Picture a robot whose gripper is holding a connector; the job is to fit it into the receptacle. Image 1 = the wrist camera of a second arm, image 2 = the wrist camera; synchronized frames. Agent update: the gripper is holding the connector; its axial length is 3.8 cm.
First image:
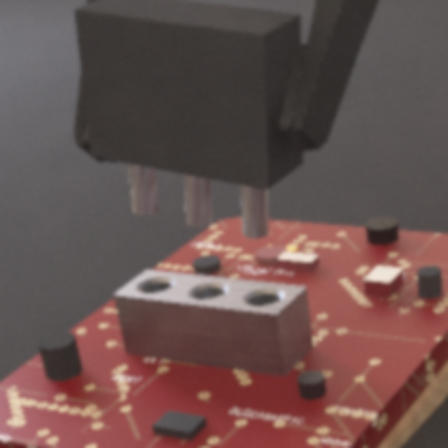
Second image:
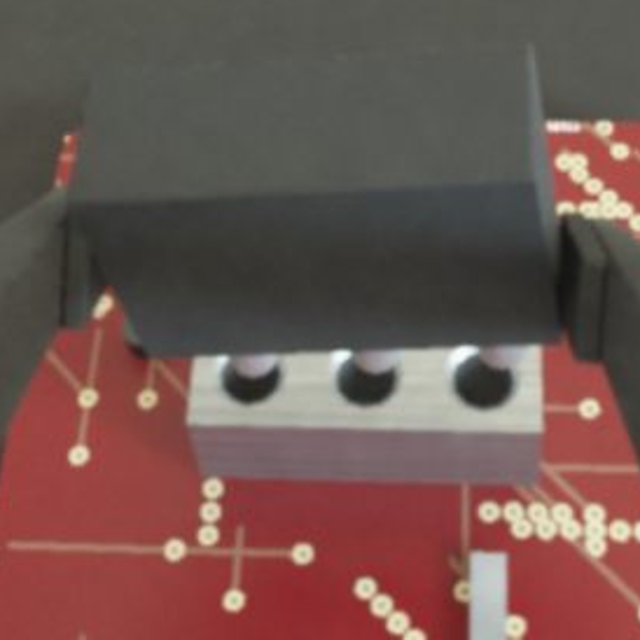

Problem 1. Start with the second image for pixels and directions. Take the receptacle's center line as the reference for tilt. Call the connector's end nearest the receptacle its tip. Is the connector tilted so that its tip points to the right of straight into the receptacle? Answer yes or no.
yes

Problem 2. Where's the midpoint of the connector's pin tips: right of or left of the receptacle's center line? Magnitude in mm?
1.4 mm right

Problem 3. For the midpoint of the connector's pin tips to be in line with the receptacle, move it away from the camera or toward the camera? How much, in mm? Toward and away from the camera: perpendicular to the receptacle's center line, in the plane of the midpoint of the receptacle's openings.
3.9 mm away

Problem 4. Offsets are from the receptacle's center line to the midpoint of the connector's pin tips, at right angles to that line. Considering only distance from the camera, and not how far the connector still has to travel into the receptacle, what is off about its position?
It is too close to the camera

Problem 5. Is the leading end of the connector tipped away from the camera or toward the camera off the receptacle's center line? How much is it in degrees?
1 degree toward

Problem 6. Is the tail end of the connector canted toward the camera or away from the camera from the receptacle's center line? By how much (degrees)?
1 degree away
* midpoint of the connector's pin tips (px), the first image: [199, 221]
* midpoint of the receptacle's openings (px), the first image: [208, 290]
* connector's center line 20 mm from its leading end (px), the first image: [192, 117]
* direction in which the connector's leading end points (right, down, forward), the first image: [0.02, 0.82, 0.57]
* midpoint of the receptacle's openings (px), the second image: [365, 373]
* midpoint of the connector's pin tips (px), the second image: [376, 350]
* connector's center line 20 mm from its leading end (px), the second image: [340, 241]
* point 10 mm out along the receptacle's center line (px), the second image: [360, 326]
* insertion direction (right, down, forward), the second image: [0.07, 0.66, 0.75]
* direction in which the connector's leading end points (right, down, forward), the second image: [0.18, 0.65, 0.74]
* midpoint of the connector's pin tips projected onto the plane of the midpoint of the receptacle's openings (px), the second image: [382, 407]
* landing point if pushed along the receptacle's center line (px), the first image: [209, 281]
